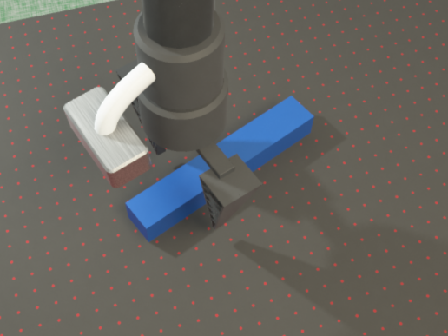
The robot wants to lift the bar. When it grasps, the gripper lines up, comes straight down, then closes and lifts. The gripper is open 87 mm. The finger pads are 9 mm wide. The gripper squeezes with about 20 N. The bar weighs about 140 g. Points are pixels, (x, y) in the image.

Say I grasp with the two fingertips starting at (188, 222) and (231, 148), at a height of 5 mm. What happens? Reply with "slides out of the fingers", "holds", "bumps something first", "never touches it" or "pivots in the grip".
bumps something first
